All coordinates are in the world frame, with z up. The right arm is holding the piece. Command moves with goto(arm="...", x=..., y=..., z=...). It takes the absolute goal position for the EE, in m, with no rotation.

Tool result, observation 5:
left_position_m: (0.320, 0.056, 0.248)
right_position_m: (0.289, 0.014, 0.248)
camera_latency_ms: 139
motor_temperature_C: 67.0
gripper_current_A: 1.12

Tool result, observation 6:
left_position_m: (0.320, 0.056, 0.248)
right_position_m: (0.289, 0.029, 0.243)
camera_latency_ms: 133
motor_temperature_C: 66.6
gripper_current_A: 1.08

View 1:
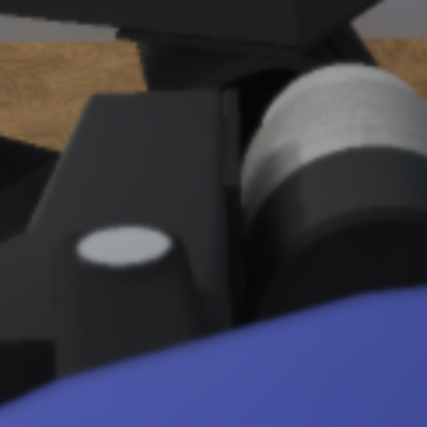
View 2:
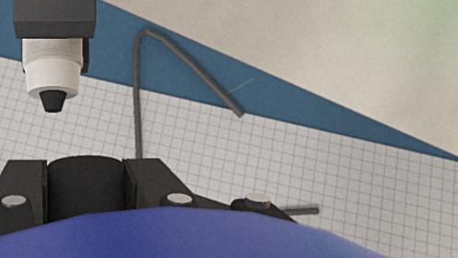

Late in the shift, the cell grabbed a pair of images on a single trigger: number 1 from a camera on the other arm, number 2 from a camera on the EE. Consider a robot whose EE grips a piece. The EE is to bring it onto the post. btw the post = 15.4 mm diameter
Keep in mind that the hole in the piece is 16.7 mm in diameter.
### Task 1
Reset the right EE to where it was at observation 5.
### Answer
goto(arm="right", x=0.289, y=0.014, z=0.248)
